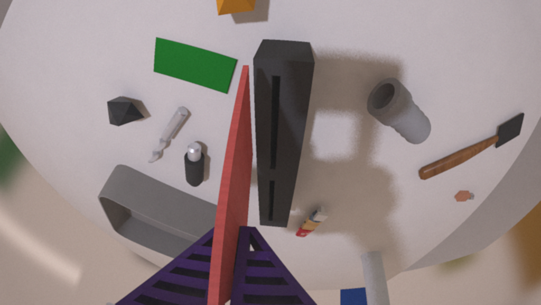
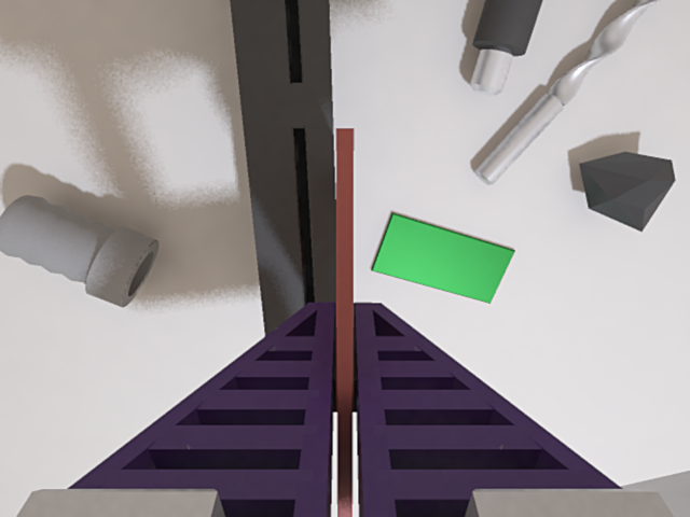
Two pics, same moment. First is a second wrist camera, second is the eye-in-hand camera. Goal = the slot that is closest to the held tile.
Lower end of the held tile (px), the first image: x=248, y=119
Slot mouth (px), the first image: x=274, y=131
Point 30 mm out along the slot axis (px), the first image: x=268, y=177
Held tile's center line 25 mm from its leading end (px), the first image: x=243, y=166
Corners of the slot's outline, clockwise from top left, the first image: x=272, y=76, x=280, y=76, x=275, y=169, x=269, y=169
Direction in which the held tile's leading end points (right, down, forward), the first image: [0.03, -0.84, 0.55]
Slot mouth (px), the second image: x=305, y=232
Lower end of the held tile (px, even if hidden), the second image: x=344, y=270
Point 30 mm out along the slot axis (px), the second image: x=303, y=266
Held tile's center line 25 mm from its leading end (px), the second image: x=344, y=287
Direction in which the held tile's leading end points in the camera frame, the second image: [0.00, -0.14, 0.99]
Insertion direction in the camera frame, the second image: [-0.07, -0.34, 0.94]
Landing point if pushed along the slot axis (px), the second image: x=343, y=263
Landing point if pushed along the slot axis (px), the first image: x=251, y=112
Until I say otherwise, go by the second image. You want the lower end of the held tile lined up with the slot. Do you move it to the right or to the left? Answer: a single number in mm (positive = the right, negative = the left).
-11
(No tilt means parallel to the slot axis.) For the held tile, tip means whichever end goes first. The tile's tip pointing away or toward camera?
away
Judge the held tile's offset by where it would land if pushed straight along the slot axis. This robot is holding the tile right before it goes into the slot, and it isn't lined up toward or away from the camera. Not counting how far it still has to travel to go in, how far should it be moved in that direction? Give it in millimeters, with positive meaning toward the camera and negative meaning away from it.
+12 mm
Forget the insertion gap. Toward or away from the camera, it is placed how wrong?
Too far away from the camera
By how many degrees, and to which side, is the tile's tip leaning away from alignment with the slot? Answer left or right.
3 degrees, right
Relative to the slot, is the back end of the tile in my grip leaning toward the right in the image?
No
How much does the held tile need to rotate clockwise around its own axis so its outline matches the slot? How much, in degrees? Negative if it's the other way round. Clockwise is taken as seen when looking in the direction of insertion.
-2
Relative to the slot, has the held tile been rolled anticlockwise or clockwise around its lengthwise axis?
Clockwise
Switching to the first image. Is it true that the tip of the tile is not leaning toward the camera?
No
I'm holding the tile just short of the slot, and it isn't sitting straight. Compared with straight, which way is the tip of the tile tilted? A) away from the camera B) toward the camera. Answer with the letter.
B
